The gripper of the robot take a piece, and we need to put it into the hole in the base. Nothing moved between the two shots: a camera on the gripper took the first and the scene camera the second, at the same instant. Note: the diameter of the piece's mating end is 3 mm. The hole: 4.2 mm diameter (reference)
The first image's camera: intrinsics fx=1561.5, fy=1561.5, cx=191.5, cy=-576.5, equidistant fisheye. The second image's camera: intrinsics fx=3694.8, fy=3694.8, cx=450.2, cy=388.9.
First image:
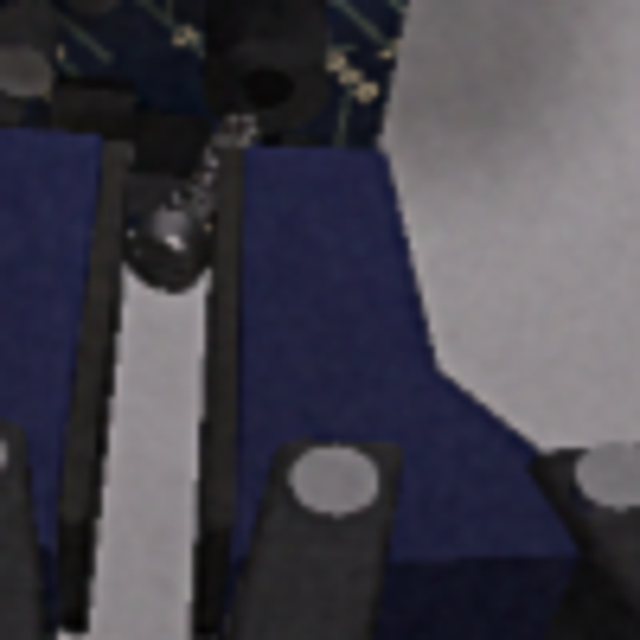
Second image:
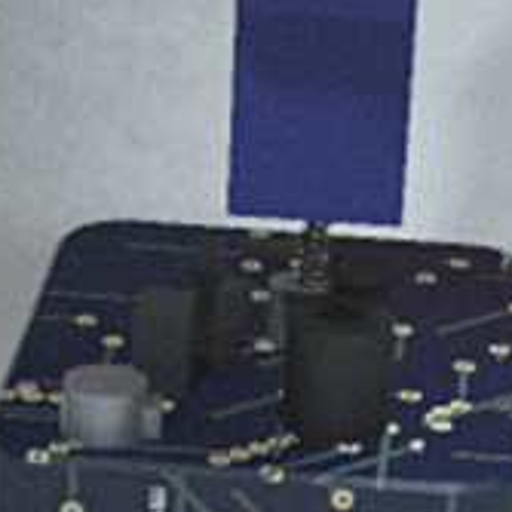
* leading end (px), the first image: [241, 128]
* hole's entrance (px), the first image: [266, 88]
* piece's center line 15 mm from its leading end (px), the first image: [167, 253]
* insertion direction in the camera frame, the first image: [0.04, -0.31, 0.95]
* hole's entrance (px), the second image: [340, 314]
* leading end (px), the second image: [308, 289]
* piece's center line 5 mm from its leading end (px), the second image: [316, 233]
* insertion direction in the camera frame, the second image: [-0.06, 0.92, 0.39]
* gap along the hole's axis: 1.5 mm
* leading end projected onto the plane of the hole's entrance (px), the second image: [308, 305]
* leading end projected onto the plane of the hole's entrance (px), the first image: [242, 114]
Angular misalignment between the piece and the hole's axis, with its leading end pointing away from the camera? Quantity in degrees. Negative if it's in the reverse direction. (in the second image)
-19
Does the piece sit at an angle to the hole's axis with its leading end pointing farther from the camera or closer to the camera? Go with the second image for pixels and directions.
closer
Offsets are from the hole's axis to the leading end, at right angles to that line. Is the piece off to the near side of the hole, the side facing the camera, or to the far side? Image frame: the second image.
far
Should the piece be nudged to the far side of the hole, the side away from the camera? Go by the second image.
No
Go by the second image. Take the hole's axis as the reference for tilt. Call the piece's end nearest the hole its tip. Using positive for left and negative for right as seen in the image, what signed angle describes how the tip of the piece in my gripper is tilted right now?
4°
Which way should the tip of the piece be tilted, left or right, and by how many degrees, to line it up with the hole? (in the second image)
Right, 4 degrees
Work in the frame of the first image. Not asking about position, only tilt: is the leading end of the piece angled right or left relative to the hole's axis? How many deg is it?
right, 18 degrees
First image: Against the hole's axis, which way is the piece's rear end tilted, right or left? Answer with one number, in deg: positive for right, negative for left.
-18
